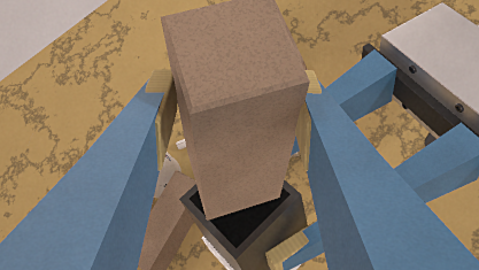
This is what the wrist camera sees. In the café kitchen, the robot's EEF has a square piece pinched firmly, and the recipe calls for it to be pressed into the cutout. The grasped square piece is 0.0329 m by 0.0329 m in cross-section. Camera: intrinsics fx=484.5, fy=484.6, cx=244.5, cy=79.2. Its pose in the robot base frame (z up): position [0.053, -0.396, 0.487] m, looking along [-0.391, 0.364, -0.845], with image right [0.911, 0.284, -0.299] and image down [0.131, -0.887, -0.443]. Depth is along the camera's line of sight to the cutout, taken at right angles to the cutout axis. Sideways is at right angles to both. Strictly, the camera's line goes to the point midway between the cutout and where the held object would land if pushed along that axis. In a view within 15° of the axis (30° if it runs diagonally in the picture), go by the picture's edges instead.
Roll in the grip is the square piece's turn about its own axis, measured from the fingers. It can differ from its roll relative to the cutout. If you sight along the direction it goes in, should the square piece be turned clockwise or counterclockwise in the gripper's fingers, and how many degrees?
Clockwise, 18 degrees
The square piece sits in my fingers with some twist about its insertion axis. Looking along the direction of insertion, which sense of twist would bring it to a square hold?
Clockwise
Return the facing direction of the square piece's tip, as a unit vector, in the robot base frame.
[-0.28, -0.16, -0.95]
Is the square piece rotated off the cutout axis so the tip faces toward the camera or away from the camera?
Away
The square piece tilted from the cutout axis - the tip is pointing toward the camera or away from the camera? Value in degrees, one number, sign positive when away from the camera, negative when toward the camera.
11
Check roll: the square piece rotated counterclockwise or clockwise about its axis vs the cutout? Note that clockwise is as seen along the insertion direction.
Clockwise
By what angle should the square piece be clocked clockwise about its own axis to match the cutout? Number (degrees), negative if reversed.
-25
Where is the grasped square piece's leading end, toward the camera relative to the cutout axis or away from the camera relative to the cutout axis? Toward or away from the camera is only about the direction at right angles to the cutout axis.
Away
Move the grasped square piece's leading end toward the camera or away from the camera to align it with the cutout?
Toward
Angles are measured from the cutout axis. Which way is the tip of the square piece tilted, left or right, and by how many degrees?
Left, 8 degrees
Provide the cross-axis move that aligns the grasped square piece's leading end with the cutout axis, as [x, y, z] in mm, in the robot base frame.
[2.7, -4.8, 0.9]
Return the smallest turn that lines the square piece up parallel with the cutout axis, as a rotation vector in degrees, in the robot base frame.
[-2, -13, 3]
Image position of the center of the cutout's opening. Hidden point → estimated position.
x=238, y=196
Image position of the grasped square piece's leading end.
x=232, y=174
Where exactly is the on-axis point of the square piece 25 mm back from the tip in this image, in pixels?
x=232, y=153
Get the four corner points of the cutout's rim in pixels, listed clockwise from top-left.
x=188, y=198, x=241, y=150, x=290, y=194, x=236, y=248
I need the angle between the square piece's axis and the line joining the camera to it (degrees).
20°
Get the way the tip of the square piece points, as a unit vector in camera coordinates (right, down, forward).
[-0.02, 0.52, 0.85]
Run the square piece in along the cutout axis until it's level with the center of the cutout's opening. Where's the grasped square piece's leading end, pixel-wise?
x=237, y=185
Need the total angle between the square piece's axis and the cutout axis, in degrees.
13°
